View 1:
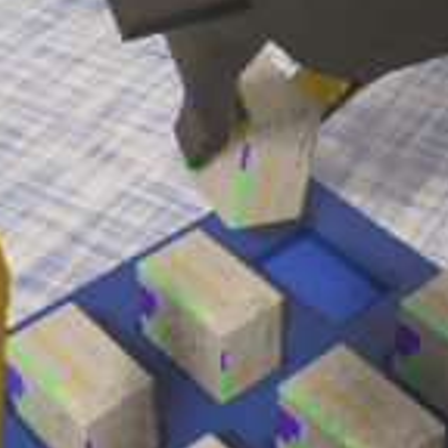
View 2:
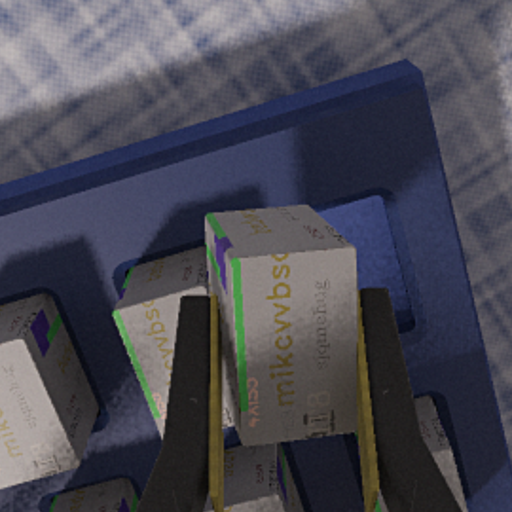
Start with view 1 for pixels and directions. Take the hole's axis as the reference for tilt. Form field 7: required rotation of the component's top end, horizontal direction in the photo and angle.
Left, 8.3°

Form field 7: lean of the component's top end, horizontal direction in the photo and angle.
Right, 8.3°

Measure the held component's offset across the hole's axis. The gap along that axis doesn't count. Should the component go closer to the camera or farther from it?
Farther

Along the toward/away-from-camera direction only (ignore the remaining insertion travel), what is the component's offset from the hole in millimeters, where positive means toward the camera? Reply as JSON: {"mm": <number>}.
{"mm": 1.6}

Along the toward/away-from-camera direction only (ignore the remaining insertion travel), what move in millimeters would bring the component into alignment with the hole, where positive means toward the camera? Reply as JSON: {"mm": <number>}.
{"mm": -1.6}

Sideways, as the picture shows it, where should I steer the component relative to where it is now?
Further right

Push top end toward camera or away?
toward

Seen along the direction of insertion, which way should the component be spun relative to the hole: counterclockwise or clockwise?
It should be spun counterclockwise.

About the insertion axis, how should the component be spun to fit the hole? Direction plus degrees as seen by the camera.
CCW 14.5°
